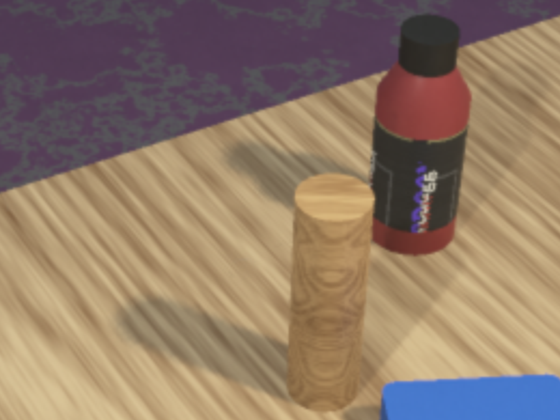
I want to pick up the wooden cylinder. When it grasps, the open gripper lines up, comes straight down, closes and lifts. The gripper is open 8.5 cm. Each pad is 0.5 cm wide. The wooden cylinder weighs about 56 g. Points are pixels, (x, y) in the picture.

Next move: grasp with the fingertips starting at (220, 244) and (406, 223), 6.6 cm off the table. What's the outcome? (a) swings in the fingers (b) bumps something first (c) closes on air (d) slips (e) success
c
